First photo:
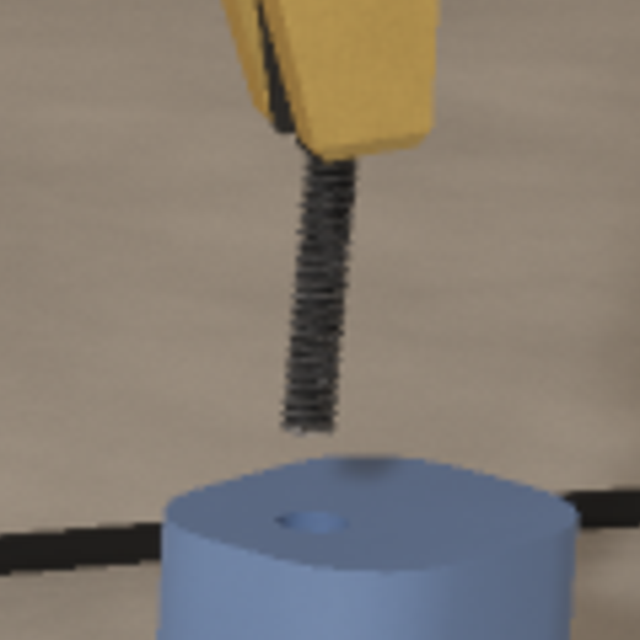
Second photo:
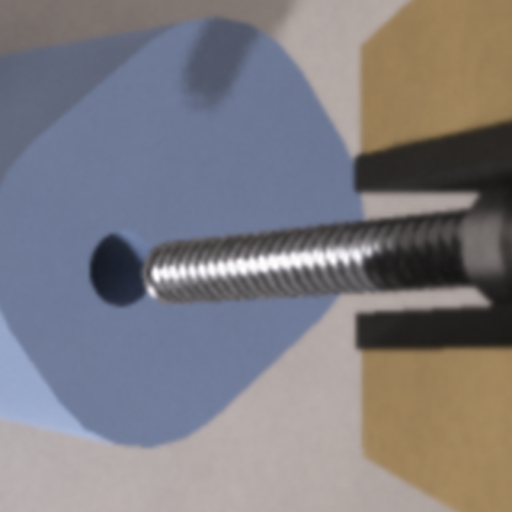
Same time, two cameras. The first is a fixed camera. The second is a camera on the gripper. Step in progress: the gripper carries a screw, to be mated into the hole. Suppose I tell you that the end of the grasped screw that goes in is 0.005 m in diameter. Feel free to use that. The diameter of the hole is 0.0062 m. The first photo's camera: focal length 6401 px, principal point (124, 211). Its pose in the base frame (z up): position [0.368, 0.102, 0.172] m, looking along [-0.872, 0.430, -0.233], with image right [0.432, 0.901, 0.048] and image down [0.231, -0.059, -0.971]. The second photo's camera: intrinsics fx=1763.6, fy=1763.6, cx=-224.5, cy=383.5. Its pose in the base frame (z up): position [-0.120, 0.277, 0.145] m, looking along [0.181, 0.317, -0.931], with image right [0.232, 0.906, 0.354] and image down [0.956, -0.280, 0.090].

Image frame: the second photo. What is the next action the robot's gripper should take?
Swing the screw's back end 5 degrees down in the image and 3 degrees closer to the camera, pivoting on its tip. Move the screw 1 mm farther from the camera. Then guide it straight in.
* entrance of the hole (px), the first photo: (314, 522)
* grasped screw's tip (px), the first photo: (307, 430)
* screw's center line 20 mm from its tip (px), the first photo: (327, 201)
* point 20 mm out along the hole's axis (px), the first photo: (326, 297)
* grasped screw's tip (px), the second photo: (167, 273)
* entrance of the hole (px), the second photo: (122, 268)
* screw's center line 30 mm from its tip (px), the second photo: (459, 249)
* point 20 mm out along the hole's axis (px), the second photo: (272, 277)
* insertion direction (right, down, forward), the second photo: [-0.35, -0.09, 0.93]
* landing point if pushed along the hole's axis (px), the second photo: (110, 269)
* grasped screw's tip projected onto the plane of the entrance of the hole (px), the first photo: (302, 522)
